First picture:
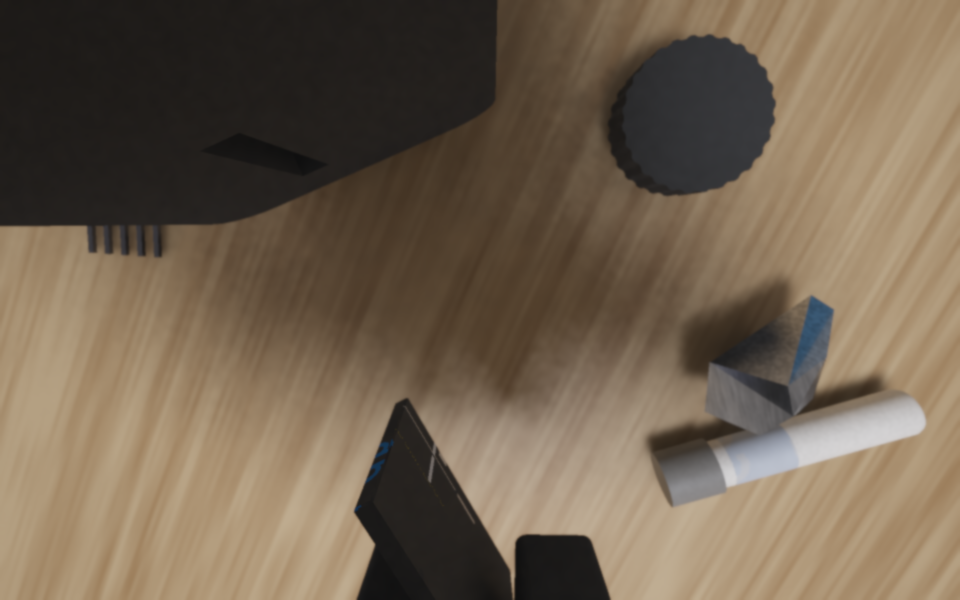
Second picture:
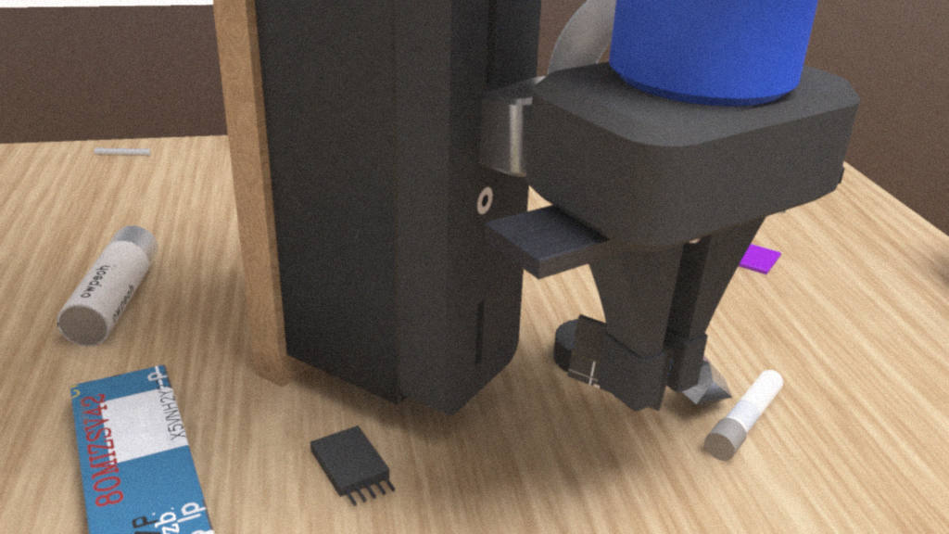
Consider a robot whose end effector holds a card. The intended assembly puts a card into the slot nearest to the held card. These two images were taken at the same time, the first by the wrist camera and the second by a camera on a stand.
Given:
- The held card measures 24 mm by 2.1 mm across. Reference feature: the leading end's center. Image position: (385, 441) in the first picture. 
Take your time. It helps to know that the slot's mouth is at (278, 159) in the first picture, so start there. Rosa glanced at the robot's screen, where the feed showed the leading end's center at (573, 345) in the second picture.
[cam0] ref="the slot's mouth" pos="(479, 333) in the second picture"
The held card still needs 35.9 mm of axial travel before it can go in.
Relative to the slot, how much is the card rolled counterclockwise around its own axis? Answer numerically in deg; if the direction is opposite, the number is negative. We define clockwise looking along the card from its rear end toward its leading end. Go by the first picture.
-0.8
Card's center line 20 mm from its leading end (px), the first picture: (466, 573)
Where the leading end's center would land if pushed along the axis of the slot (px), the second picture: (481, 311)
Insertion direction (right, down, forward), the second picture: [-0.84, -0.29, 0.46]
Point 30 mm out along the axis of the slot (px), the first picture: (377, 375)
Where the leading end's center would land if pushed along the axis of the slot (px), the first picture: (247, 146)
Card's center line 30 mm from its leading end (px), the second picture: (661, 377)

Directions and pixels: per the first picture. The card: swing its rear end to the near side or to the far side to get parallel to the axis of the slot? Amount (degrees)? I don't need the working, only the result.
Near side, 1.4°

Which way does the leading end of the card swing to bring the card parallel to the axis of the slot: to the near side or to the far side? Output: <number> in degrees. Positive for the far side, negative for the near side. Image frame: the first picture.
1.4
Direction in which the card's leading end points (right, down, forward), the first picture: [-0.47, -0.87, -0.18]

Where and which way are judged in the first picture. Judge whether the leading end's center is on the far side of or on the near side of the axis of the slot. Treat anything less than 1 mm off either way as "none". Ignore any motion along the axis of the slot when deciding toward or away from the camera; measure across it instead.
Near side

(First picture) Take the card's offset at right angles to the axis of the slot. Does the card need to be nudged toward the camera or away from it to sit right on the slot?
Away from it

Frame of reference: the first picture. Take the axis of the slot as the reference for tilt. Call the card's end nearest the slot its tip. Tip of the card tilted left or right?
Left

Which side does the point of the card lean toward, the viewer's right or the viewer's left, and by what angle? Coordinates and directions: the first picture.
The viewer's left, 6.0°
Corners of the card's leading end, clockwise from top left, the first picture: (394, 403), (407, 396), (372, 500), (352, 510)
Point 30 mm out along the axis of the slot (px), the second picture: (554, 362)
